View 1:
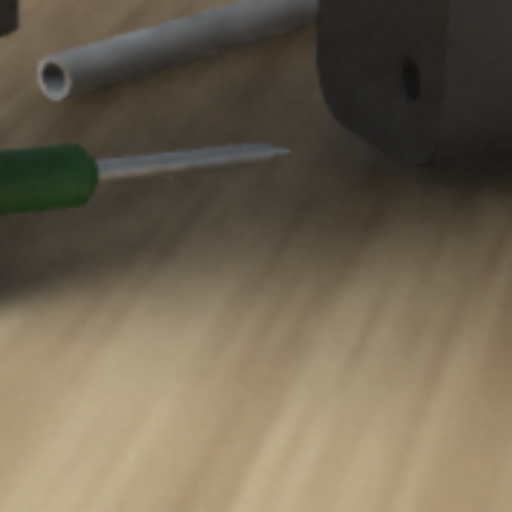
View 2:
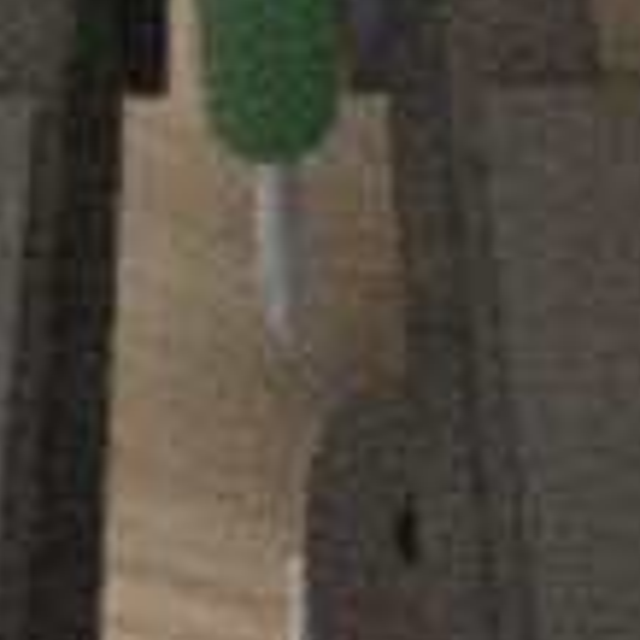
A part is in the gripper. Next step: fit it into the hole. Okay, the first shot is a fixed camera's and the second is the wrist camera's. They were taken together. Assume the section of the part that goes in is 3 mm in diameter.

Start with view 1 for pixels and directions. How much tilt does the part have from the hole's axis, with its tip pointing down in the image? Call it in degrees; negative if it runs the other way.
0.7

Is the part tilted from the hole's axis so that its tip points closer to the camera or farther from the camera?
farther

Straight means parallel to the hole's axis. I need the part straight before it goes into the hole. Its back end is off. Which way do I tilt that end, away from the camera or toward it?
Away from the camera.

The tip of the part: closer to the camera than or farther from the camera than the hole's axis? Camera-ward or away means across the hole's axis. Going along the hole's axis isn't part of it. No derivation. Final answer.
closer

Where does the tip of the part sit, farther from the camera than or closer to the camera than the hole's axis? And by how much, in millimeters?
9.1 mm closer

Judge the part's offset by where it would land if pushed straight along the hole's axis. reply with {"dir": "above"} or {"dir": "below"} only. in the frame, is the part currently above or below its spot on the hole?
{"dir": "below"}

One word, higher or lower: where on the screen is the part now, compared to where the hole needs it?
lower

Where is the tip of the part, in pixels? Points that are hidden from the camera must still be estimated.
(290, 150)

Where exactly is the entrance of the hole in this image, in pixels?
(408, 80)

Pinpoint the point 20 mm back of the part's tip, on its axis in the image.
(152, 166)

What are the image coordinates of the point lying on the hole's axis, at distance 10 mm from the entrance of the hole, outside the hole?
(345, 87)

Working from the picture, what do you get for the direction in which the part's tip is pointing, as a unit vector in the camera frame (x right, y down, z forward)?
[0.87, -0.11, 0.47]

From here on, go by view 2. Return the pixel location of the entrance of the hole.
(431, 529)

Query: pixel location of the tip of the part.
(285, 336)

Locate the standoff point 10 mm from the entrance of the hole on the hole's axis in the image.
(439, 474)

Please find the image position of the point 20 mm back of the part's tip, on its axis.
(276, 192)

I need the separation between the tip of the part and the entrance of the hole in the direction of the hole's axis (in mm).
23.9

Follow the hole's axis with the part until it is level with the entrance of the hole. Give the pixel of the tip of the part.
(284, 481)

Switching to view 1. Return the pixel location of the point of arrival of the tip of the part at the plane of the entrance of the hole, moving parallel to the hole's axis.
(447, 131)

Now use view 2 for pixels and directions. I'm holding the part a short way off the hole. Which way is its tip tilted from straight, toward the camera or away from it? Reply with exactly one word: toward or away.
away

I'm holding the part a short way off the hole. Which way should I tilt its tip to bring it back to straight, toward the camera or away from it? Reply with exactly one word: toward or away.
toward
